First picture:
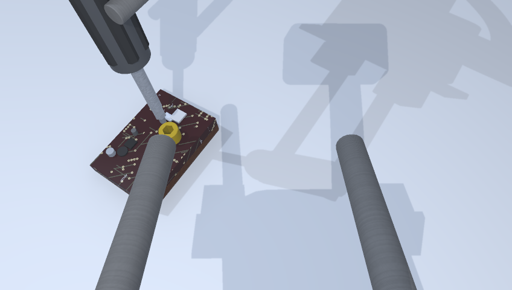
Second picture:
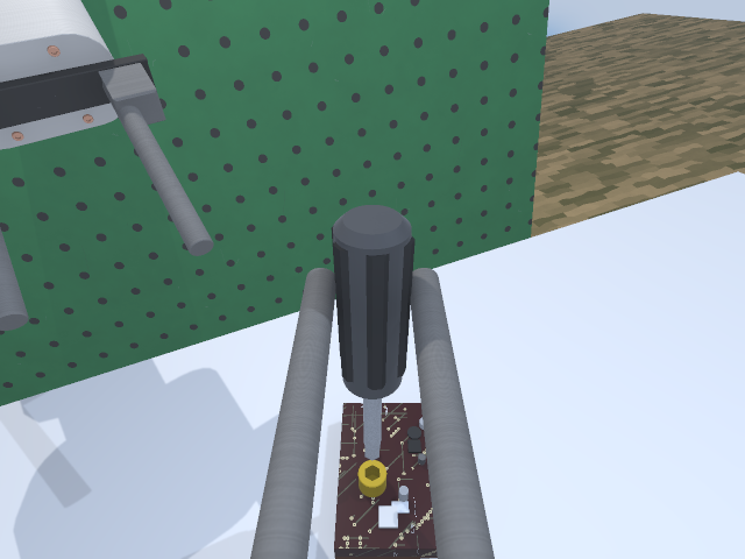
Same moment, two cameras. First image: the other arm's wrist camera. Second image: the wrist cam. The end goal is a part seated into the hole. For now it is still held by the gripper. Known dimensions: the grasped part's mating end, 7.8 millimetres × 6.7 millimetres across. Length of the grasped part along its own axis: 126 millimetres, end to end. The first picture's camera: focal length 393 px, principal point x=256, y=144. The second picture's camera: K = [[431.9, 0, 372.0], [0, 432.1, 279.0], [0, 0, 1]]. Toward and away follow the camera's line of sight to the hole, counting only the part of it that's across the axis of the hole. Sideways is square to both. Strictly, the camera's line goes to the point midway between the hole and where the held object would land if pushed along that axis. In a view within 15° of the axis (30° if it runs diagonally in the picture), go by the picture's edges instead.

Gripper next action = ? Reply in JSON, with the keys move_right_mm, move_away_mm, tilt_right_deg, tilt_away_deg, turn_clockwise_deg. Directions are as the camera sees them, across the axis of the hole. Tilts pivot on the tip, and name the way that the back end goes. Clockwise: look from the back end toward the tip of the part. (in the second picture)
{"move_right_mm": 0.0, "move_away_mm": 0.0, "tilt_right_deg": 0, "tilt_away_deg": 0, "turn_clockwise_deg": 0}
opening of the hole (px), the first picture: x=168, y=129
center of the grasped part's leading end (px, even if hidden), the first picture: x=160, y=115
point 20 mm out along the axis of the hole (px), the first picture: x=159, y=113
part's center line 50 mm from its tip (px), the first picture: x=134, y=65
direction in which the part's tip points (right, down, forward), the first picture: [0.09, 0.50, 0.86]
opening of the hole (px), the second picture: x=372, y=472
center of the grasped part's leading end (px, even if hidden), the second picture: x=372, y=453
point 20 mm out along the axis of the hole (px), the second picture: x=372, y=450
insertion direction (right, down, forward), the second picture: [0.00, 0.79, 0.61]
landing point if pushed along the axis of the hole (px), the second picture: x=372, y=472
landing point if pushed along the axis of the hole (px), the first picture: x=168, y=129
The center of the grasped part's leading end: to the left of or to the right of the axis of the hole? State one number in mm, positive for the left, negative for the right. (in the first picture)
0
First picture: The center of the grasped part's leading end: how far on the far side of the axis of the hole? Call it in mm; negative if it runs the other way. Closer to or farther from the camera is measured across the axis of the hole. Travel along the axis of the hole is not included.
0
